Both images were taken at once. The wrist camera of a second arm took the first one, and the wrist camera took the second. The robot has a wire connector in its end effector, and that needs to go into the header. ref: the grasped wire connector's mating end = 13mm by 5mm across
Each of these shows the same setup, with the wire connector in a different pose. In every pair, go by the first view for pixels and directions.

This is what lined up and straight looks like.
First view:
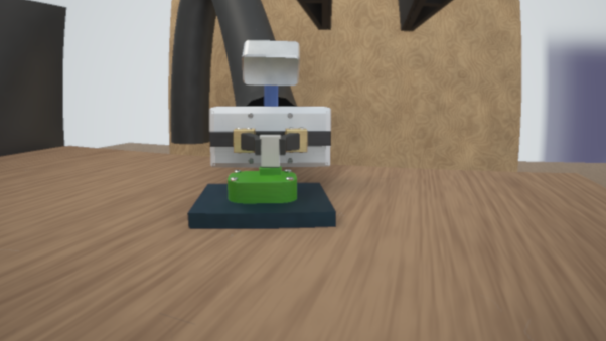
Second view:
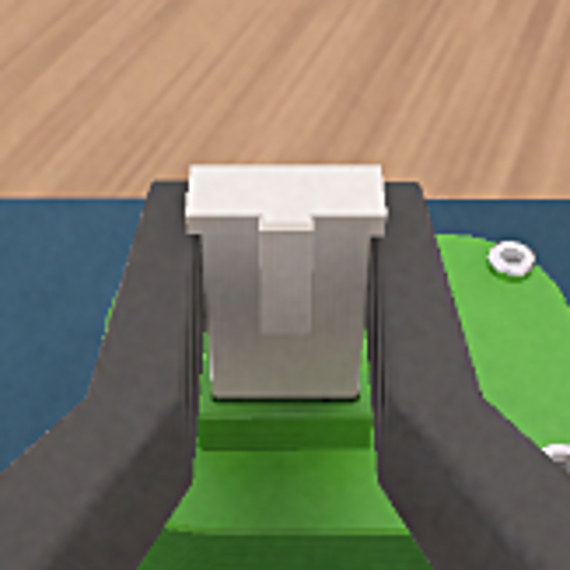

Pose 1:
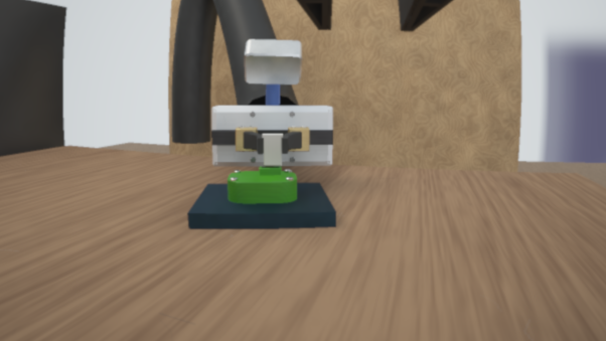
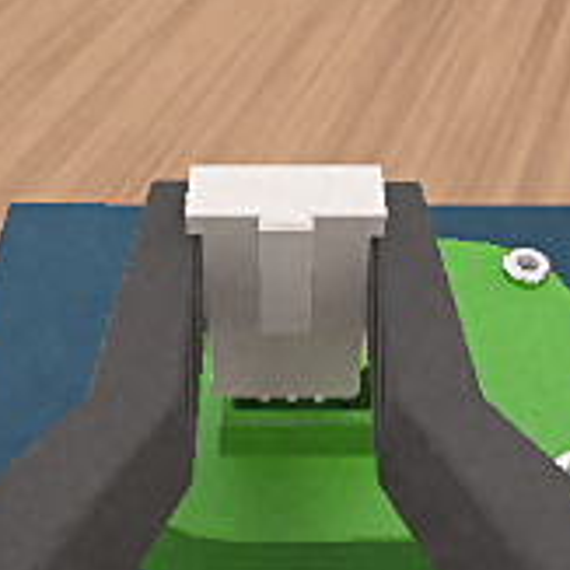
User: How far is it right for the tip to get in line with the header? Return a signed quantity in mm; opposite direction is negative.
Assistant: -1.8
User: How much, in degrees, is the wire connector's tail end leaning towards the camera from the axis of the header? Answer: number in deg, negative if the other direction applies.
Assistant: 0
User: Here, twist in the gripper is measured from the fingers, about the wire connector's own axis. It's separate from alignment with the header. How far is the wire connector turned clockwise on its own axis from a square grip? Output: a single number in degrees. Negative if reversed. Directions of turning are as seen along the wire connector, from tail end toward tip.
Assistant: 0
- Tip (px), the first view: (272, 164)
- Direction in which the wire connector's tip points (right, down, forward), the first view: [-0.01, 0.99, 0.10]

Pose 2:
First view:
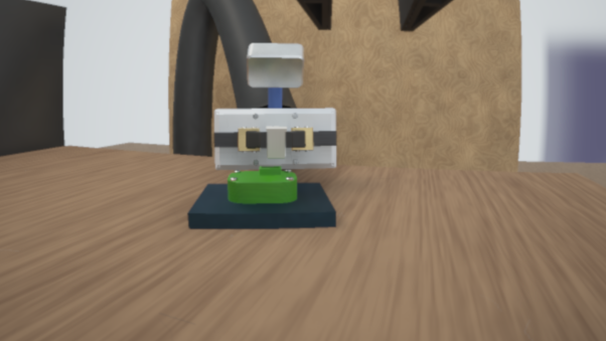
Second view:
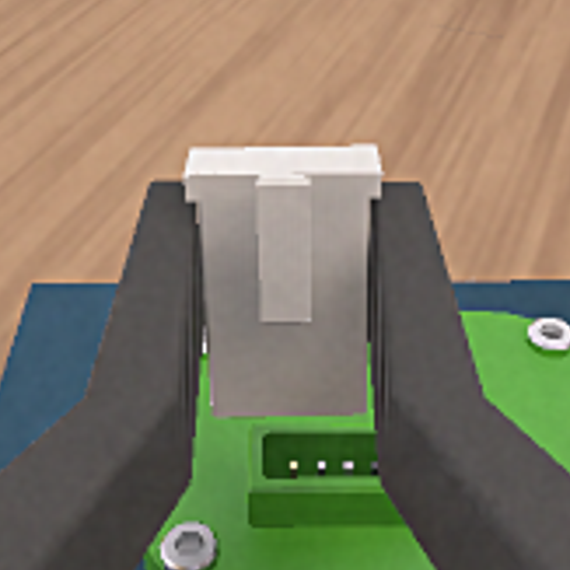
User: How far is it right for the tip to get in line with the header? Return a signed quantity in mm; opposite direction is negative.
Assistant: -4.2
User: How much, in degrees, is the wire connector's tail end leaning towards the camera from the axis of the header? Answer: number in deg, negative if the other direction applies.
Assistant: 12
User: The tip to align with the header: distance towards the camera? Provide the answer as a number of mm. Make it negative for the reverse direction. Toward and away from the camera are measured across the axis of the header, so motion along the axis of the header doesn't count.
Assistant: 0.2
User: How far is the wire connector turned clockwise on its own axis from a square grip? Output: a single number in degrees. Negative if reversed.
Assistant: 0
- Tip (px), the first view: (275, 157)
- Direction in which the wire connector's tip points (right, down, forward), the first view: [-0.06, 0.95, 0.30]
